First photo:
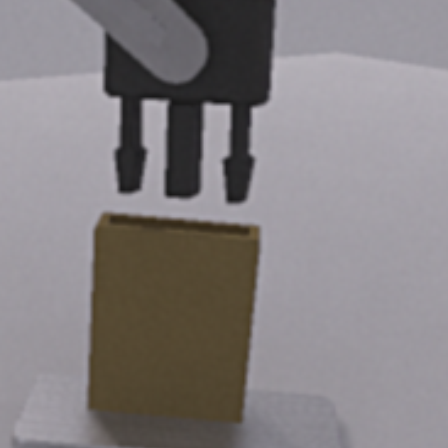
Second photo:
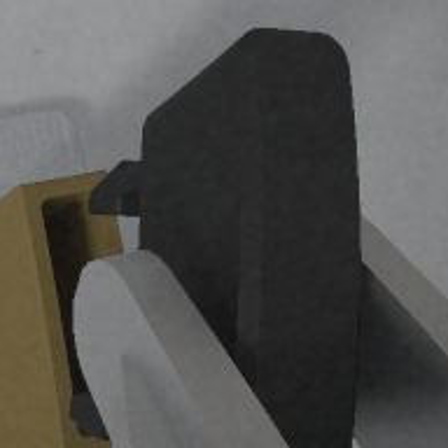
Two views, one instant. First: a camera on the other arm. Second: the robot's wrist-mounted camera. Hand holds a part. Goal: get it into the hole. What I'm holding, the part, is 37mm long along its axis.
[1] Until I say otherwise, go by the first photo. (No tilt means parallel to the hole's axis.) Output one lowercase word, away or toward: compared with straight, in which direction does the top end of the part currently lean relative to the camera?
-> away
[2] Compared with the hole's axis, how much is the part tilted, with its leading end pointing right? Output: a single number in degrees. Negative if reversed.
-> 2
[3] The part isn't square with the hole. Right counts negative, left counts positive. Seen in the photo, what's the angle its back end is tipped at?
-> 2°
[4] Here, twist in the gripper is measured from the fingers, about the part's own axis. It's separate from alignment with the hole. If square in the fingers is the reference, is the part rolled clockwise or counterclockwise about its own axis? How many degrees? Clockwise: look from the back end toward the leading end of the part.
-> Clockwise, 15°
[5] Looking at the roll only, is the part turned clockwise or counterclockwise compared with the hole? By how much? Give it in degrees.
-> Clockwise, 15°
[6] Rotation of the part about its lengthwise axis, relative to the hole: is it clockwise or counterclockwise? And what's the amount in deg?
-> Clockwise, 15°
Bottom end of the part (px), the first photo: [182, 196]
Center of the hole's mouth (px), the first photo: [179, 225]
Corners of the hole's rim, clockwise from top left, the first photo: [111, 214], [250, 226], [250, 236], [106, 223]
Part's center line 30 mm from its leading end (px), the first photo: [188, 31]
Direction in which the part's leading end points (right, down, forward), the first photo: [-0.04, 0.95, 0.30]
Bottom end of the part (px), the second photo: [110, 304]
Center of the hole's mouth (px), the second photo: [90, 312]
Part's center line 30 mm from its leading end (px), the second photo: [255, 272]
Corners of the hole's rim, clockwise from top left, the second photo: [39, 199], [94, 189], [137, 423], [79, 440]
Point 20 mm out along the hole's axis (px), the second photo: [178, 286]
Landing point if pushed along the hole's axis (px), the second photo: [89, 310]
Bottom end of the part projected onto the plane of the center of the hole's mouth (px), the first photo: [180, 225]
